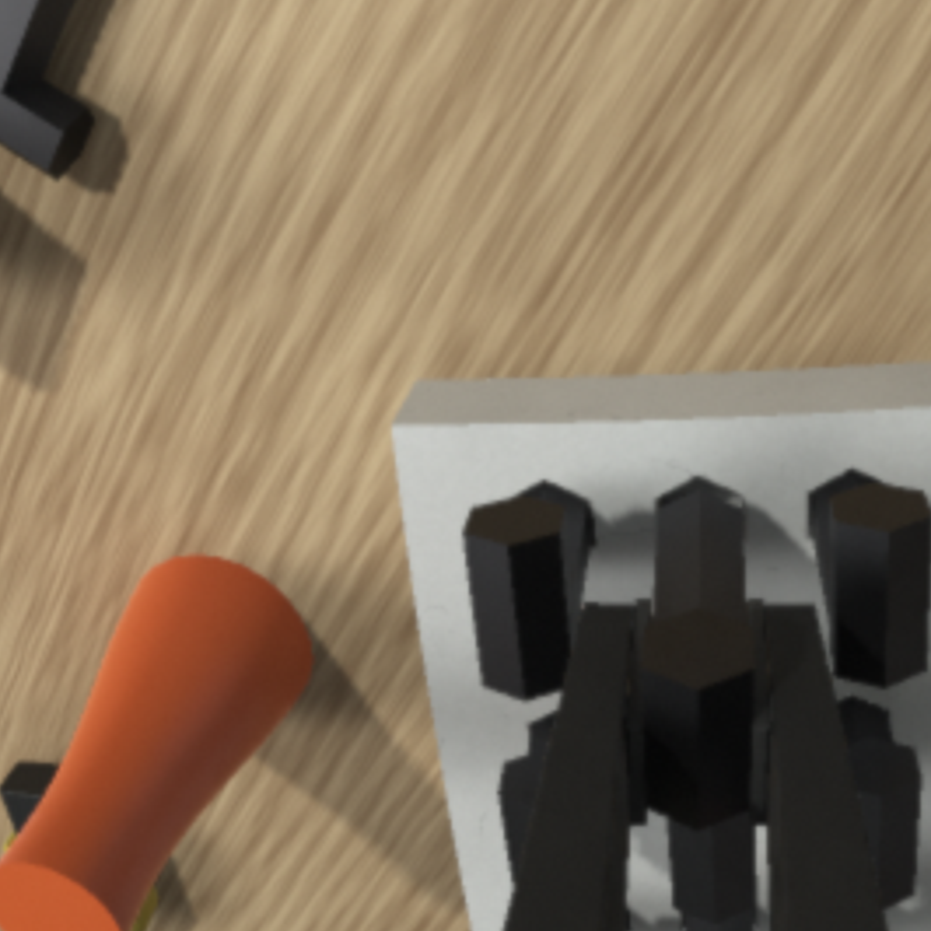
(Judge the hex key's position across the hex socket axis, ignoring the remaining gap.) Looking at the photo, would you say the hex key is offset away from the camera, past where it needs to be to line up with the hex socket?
No
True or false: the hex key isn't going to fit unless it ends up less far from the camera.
False
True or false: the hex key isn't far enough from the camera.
True
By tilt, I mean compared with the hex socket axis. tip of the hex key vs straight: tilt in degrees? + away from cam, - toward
-8°
